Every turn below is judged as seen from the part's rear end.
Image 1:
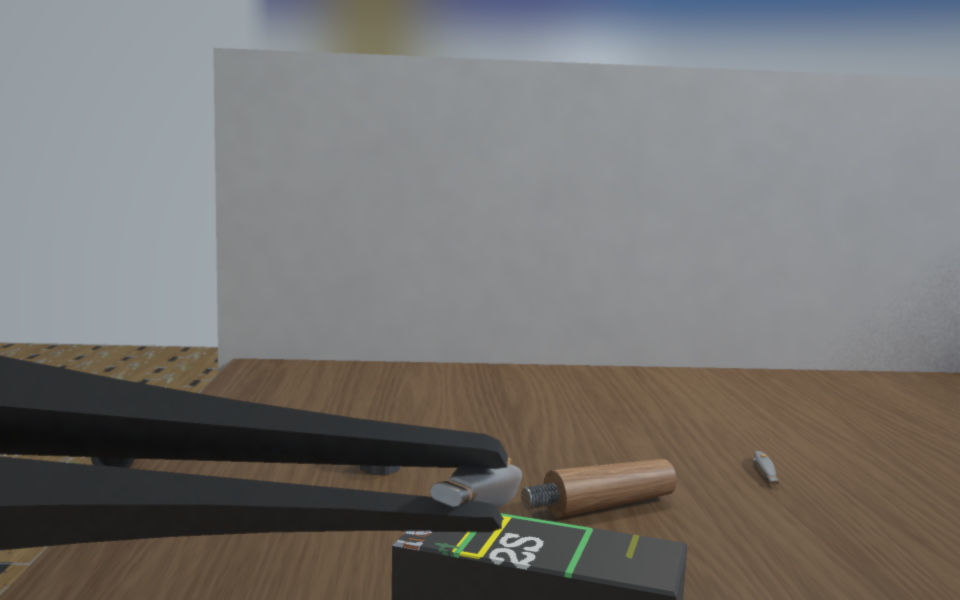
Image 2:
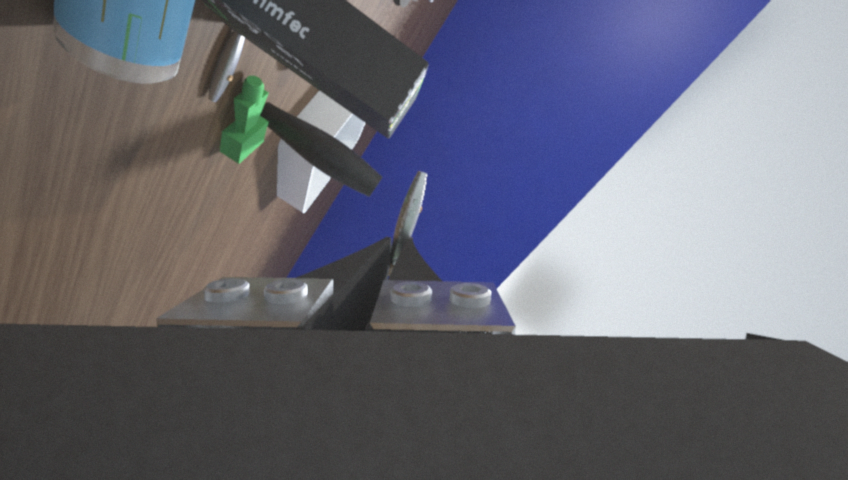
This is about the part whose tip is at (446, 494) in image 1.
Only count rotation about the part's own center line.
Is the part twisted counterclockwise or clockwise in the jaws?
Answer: Counterclockwise
